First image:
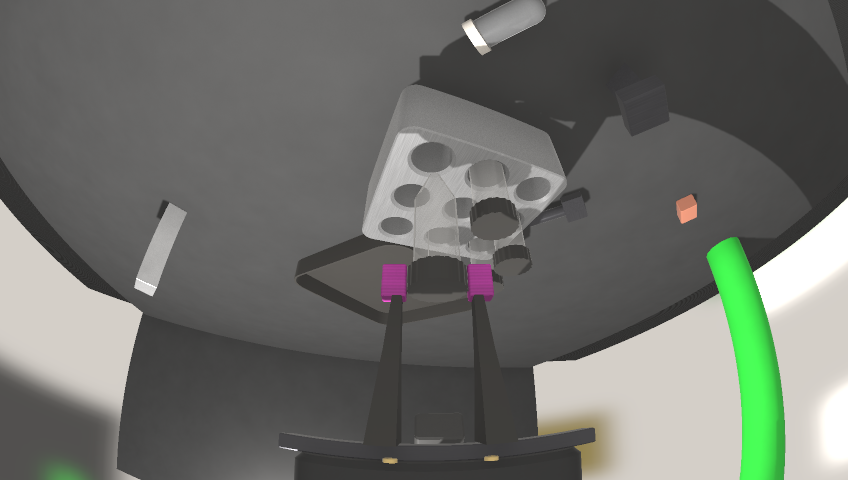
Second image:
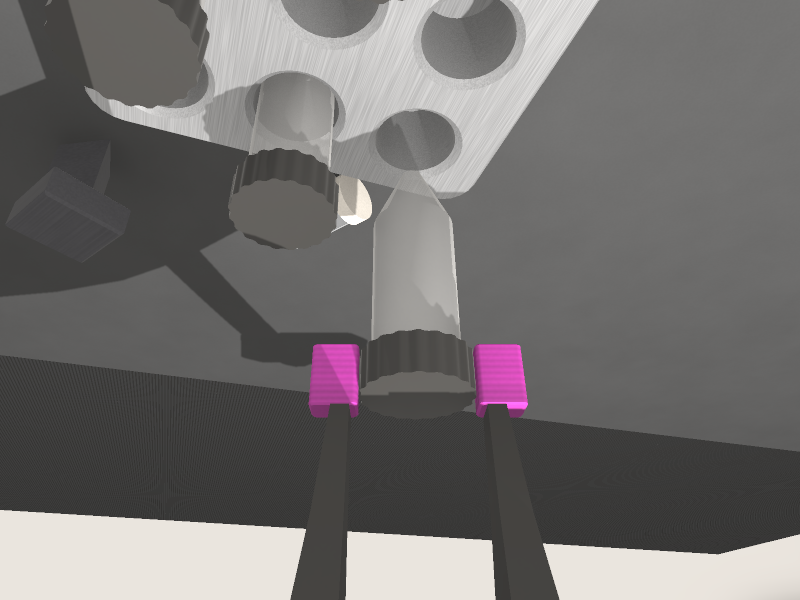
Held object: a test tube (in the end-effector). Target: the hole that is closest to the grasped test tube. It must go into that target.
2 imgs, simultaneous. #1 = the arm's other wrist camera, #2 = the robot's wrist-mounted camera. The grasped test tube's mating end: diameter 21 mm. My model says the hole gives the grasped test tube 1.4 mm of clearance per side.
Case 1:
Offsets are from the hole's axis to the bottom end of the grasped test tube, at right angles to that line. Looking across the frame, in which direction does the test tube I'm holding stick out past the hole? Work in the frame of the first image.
To the right.

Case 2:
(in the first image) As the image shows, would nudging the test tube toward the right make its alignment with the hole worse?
Yes

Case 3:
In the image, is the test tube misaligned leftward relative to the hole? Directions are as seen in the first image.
No
